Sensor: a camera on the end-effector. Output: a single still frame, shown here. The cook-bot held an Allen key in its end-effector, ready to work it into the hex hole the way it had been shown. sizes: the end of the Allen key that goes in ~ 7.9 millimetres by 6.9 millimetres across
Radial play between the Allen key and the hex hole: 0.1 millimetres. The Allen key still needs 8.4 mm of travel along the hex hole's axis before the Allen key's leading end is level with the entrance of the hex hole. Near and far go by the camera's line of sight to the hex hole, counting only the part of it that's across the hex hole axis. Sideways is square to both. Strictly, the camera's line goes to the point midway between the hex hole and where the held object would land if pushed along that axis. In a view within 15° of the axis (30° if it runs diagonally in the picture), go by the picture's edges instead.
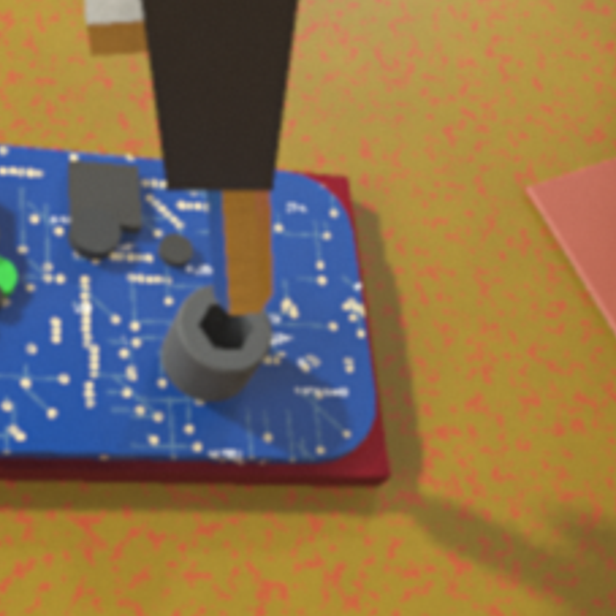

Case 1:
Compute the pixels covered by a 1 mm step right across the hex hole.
7.1
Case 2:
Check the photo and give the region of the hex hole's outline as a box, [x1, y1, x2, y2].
[199, 303, 252, 350]
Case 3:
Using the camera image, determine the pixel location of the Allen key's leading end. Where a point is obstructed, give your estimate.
(243, 298)
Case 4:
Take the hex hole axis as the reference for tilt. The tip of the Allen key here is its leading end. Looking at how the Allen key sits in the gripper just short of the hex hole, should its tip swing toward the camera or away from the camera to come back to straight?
Its tip should swing 6.9° away from the camera.
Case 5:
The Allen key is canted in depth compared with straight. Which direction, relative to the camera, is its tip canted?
Toward the camera
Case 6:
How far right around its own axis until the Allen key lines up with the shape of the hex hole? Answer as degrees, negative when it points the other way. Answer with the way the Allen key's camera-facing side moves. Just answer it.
4.7
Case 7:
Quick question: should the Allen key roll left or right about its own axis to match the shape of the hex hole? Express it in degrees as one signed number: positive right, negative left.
4.7
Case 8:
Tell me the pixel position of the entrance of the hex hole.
(226, 326)
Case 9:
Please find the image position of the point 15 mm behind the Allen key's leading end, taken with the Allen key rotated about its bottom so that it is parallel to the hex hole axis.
(278, 241)
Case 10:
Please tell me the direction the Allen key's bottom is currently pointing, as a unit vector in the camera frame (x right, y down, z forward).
[0.05, 0.65, 0.76]
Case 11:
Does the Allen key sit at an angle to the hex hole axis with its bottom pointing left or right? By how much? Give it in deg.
Right, 23.8°
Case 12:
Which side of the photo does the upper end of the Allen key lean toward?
The left.
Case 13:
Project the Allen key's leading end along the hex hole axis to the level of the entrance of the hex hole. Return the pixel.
(226, 326)
